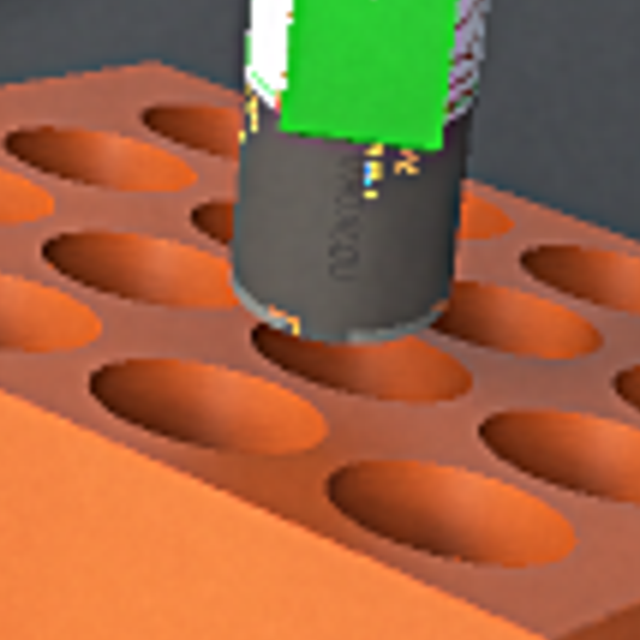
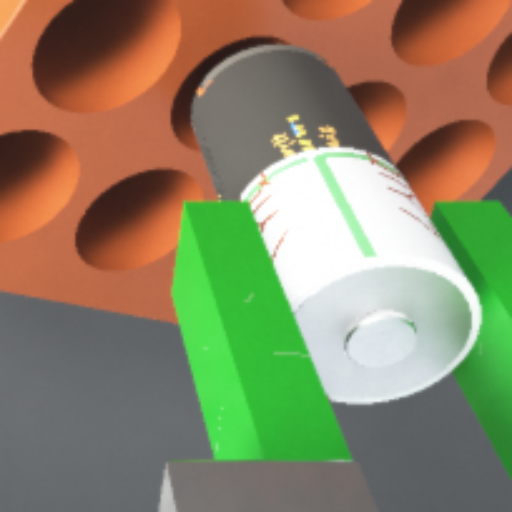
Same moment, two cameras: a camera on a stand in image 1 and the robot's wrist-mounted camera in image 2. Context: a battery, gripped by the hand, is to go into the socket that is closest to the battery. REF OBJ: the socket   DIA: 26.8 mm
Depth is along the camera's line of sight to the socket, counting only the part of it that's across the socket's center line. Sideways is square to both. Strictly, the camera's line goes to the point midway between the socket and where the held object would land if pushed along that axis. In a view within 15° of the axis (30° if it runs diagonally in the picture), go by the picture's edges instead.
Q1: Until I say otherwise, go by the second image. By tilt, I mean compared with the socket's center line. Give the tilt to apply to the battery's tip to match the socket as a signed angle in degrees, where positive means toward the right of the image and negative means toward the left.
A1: -10°
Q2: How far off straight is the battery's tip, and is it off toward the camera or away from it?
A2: 15°, away from the camera
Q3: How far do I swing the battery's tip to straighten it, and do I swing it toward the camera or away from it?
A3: 15°, toward the camera
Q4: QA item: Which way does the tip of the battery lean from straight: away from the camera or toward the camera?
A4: The tip leans 15° away from the camera.
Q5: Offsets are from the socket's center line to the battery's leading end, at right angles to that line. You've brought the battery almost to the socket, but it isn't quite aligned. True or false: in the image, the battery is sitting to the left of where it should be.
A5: False
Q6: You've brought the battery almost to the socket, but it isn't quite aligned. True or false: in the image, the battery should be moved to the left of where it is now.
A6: True
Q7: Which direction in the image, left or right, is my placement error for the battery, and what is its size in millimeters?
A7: Right, 3 mm
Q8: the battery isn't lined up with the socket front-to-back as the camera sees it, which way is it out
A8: forward, toward the camera
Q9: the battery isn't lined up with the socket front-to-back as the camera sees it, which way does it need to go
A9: back, away from the camera
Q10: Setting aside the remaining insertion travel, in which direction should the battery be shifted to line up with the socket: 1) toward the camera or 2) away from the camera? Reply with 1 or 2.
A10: 2
